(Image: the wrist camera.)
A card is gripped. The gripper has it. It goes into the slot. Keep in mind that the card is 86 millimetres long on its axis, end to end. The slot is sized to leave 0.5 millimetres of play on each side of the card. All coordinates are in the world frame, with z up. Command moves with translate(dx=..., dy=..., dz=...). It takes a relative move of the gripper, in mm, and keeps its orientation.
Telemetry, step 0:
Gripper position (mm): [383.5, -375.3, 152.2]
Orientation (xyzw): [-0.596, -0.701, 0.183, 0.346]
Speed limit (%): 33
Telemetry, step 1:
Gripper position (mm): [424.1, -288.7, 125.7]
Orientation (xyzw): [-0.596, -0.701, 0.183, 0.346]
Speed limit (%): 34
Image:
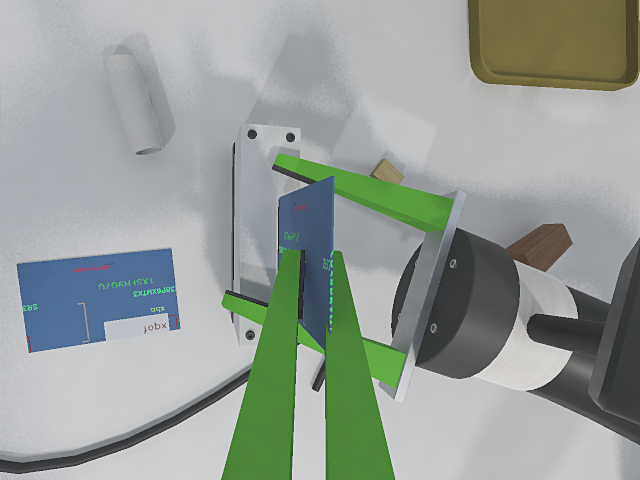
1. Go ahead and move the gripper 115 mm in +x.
translate(dx=115.0, dy=0.0, dz=0.0)
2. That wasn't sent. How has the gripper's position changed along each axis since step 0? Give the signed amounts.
[40.6, 86.6, -26.5]
